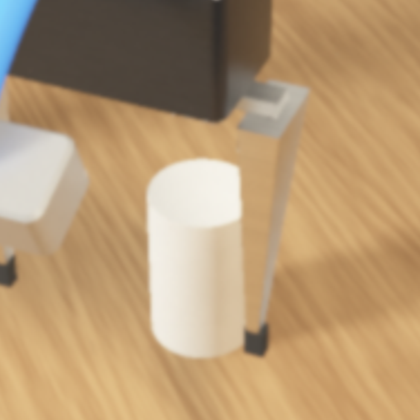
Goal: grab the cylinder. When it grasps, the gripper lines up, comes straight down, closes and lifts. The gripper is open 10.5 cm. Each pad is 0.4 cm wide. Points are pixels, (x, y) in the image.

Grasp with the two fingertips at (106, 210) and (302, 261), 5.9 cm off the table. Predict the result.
It's held firmly, and lifts cleanly.
